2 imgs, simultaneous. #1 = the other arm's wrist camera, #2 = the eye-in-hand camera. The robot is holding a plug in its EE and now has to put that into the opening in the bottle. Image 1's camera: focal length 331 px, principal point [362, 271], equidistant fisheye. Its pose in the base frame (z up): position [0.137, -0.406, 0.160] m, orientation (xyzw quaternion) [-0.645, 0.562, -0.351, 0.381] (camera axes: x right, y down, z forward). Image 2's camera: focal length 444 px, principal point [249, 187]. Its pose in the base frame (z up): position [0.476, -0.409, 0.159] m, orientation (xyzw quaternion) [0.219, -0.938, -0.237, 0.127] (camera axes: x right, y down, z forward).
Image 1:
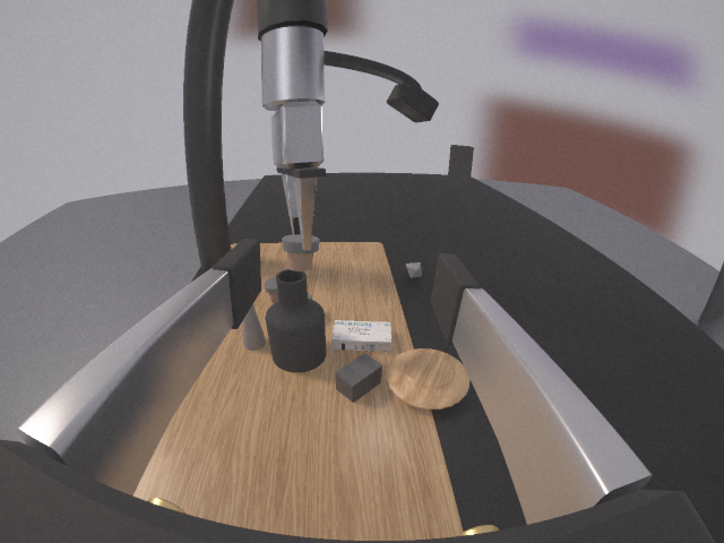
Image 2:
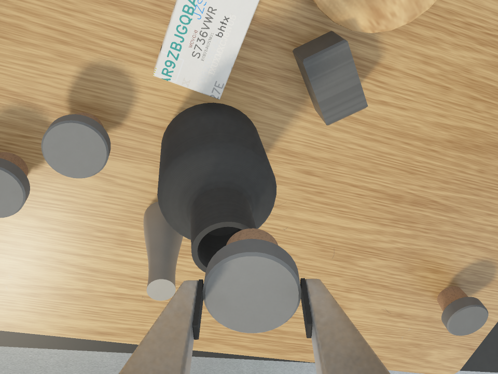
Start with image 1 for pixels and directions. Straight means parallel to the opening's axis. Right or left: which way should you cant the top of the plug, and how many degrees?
Left, 5.6 degrees

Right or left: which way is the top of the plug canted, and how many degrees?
Right, 5.6 degrees

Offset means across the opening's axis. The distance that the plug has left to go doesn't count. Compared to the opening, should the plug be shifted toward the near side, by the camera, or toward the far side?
Toward the far side, 8.3 mm.

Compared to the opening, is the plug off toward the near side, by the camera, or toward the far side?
Toward the near side, 8.3 mm.

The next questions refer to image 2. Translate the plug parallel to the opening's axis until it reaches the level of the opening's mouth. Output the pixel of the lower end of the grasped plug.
[248, 234]

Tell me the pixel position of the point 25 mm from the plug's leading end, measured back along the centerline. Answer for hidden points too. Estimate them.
[251, 289]

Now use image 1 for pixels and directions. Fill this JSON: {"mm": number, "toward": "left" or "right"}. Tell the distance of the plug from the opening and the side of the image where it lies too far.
{"mm": 9.1, "toward": "right"}

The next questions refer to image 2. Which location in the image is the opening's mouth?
[226, 250]

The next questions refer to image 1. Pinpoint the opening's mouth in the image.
[291, 275]

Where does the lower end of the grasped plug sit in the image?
[299, 267]

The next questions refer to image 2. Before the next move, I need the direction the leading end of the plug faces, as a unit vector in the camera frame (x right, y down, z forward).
[0.01, -0.40, 0.92]

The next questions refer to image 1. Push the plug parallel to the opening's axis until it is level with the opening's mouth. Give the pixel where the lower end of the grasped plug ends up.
[300, 279]

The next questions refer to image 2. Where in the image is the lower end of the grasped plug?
[252, 252]

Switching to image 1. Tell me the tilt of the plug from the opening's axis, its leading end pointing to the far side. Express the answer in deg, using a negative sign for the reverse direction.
-9.3

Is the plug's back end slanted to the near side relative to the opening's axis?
No

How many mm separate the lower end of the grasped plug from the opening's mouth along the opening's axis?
12.4 mm

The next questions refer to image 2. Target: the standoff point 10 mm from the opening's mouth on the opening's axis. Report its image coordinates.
[228, 265]

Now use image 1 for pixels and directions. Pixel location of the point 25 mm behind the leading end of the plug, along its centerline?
[300, 242]

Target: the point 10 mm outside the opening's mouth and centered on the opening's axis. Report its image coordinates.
[290, 266]

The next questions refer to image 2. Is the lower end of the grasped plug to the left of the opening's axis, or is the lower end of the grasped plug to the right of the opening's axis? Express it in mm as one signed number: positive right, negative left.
10.6
